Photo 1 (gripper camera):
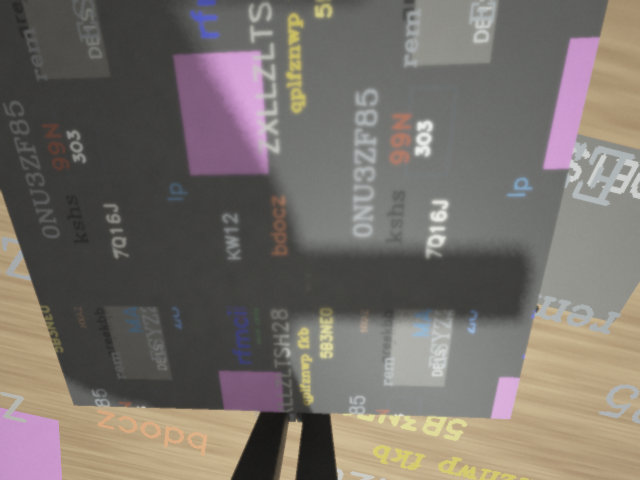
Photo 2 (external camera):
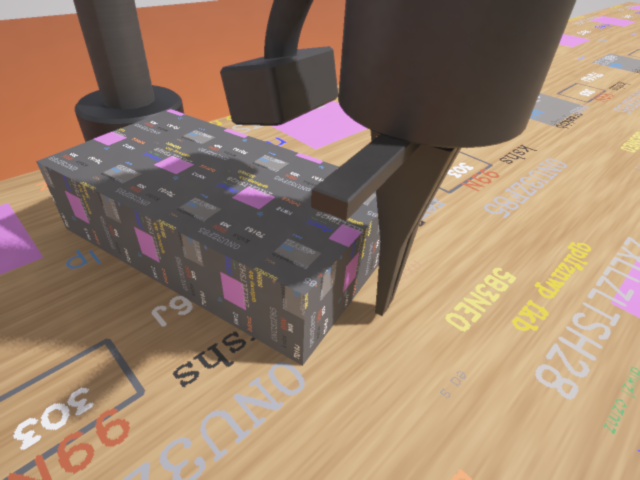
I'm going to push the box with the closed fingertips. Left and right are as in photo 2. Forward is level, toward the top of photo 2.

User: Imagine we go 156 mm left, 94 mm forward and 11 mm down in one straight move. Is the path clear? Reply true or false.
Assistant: false
